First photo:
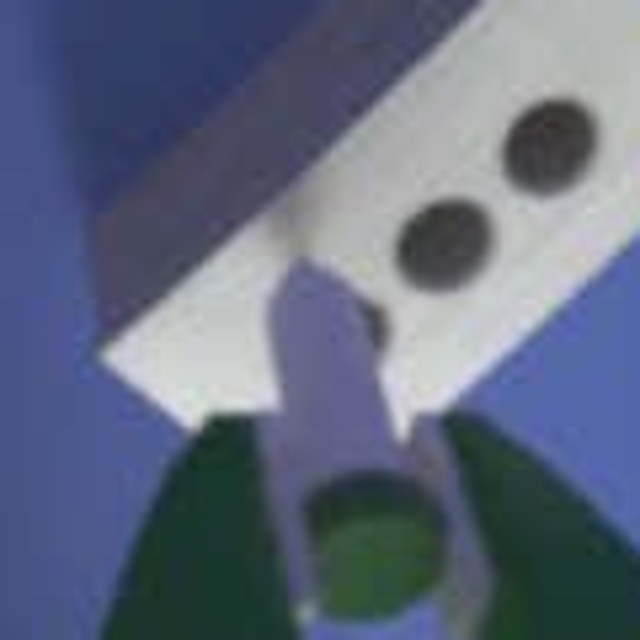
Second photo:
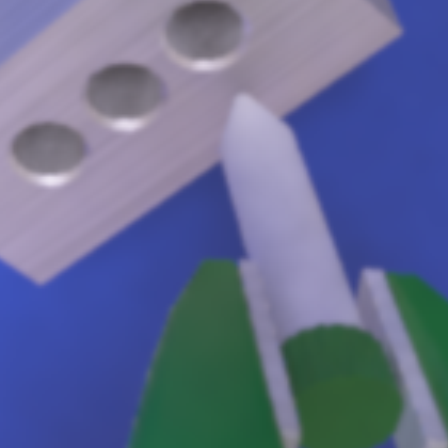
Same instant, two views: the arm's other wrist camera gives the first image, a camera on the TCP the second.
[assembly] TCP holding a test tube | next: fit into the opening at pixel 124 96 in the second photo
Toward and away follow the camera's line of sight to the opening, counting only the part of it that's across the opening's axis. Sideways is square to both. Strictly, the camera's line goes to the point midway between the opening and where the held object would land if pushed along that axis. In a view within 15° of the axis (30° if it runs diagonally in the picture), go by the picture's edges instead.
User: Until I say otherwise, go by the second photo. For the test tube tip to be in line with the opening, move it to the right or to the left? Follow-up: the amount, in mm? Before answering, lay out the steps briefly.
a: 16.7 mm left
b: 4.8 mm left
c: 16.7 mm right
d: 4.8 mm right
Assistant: Tip at (242, 101), opening at (124, 96)
Gap along the axis ≈ 1.3 mm
Pushed straight in, it lands at (241, 94)
Its miss has a component of 115.9 px to the right
Scale that way ≈ 6.96 px/mm
Offset = 115.9 / 6.96 = 16.7 mm
=> a
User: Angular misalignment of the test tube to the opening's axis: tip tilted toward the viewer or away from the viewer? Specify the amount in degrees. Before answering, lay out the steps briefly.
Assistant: Tip at (242, 101)
30 mm back along its center line: (297, 271)
If it were straight, that would be at (281, 280)
The difference has a component of 6.3 px toward the viewer
At about 5.78 px/mm, that's 6.3 / 5.78 = 1.1 mm
Its tail end leans asin(1.1 / 30) = 2° that way, so its tip points away from the viewer
=> Away, 2°
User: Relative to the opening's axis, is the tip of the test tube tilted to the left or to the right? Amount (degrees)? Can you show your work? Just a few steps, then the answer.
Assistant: Tip at (242, 101)
30 mm back along its center line: (297, 271)
If it were straight, that would be at (281, 280)
The difference has a component of 16.1 px to the right
At about 8.58 px/mm, that's 16.1 / 8.58 = 1.9 mm
Its tail end leans asin(1.9 / 30) = 4° that way, so its tip points to the left
=> Left, 4°
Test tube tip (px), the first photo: (300, 265)
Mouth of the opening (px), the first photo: (447, 246)
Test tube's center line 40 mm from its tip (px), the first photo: (357, 506)
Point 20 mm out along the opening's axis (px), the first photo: (500, 341)
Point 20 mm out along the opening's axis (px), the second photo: (133, 206)
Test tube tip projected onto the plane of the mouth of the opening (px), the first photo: (298, 259)
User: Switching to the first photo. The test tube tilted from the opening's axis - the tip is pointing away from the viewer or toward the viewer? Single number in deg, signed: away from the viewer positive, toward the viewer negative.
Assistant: -1
